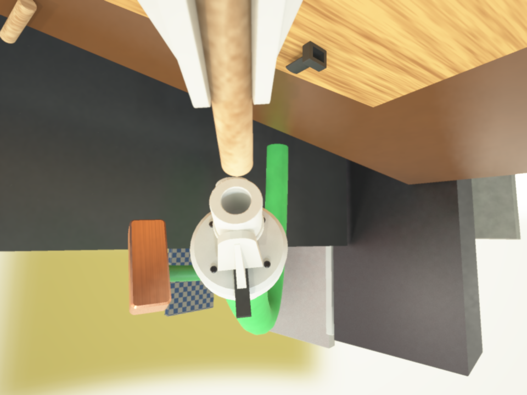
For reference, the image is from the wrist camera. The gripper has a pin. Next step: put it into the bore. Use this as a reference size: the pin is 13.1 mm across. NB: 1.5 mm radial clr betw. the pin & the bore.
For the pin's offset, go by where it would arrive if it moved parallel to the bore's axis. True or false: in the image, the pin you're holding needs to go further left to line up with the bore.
True
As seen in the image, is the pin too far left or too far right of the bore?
Too far right
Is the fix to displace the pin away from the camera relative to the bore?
Yes
